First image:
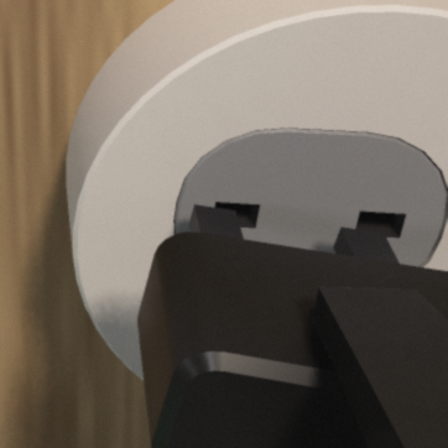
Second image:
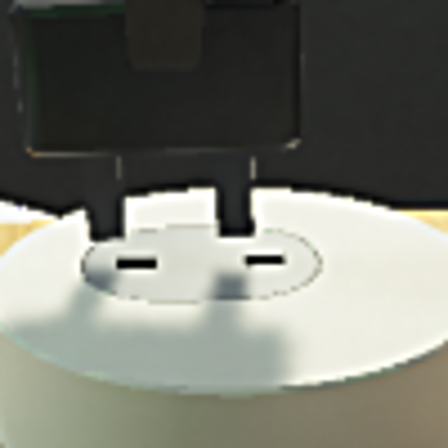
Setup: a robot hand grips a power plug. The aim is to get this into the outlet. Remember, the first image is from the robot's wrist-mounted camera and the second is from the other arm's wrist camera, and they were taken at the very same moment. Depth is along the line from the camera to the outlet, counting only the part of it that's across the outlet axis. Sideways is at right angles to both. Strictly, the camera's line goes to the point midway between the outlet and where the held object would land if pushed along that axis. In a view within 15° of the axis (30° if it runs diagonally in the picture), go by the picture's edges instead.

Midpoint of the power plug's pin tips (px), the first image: (283, 226)
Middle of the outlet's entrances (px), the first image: (307, 219)
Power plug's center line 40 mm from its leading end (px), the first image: (357, 431)
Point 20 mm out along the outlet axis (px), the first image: (347, 299)
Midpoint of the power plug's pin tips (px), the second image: (171, 235)
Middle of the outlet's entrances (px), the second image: (200, 261)
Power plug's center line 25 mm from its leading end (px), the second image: (162, 96)
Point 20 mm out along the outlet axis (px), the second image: (199, 150)
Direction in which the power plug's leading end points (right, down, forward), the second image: [0.06, 0.92, 0.39]
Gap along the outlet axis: 4.4 mm
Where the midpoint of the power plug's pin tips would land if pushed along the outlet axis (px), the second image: (172, 259)
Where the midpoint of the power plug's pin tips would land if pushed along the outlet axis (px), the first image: (276, 211)
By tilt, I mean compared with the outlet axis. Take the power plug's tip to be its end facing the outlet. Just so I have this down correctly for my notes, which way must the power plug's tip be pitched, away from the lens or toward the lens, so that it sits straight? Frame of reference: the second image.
Toward
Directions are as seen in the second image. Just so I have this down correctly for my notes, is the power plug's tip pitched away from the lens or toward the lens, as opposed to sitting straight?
Away
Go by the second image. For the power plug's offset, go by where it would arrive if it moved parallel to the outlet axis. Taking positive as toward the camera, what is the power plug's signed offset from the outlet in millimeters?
-1.1 mm
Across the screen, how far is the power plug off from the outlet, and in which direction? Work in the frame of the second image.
4.9 mm to the left
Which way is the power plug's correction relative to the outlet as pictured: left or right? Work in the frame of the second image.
Right
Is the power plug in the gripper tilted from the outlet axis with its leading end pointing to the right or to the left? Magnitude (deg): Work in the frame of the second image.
Right, 2 degrees
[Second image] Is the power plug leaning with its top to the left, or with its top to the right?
Top to the left
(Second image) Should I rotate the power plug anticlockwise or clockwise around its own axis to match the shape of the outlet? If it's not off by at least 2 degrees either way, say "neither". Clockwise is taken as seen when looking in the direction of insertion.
Anticlockwise
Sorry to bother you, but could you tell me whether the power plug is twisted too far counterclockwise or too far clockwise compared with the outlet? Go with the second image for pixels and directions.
Clockwise
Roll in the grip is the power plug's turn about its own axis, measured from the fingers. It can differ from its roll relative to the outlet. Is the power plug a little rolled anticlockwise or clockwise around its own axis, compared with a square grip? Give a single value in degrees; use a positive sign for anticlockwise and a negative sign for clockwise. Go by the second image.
-8
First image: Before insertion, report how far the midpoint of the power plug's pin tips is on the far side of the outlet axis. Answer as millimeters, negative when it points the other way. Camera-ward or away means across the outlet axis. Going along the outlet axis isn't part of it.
-3.5
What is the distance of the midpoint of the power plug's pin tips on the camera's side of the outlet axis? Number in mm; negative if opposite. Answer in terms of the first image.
3.5
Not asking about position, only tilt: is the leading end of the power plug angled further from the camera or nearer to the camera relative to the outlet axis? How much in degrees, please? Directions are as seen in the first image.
Nearer, 1 degree
